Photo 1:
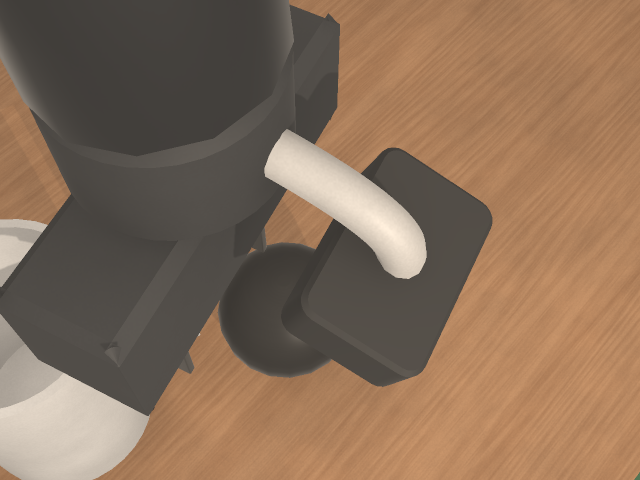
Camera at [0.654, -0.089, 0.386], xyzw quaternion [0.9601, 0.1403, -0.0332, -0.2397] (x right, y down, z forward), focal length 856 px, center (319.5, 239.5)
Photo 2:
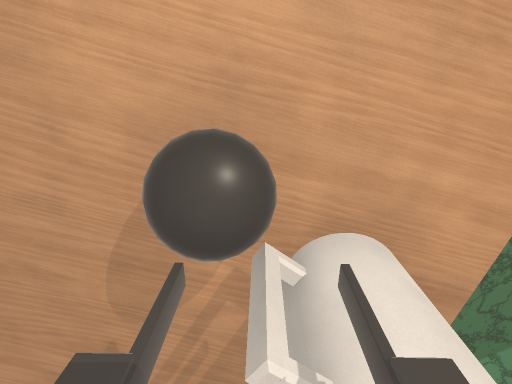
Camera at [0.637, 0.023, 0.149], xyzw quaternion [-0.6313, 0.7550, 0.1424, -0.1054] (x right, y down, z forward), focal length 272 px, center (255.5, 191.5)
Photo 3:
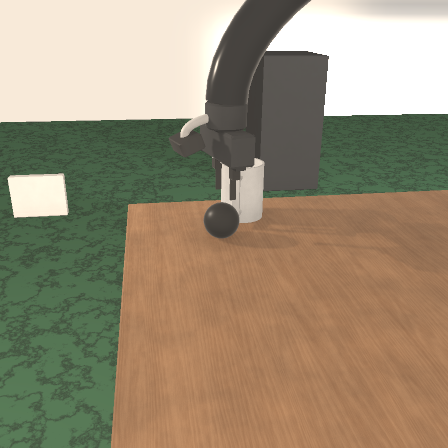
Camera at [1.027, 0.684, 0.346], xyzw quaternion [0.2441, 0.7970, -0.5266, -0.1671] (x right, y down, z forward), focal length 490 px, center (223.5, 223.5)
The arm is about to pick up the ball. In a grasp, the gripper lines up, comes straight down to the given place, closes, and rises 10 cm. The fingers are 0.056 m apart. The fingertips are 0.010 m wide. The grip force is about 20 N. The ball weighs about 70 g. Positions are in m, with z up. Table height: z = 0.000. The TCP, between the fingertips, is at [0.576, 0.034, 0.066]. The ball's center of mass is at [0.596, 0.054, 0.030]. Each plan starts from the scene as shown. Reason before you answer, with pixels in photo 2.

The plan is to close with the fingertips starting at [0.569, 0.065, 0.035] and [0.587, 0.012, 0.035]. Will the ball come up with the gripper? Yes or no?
Open fingertips: [202, 252] and [306, 203]
Their height above the table: 0.035 m
Way in: a finger hits the ball at [190, 257].
Answer: No

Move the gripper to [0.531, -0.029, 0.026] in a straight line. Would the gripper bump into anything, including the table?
Path of the gripper's tip: [261, 273] to [391, 279]
Height above the table: 0.066 m to 0.026 m
After 0.034 m, a finger hits the mug at [255, 371].
Answer: Yes
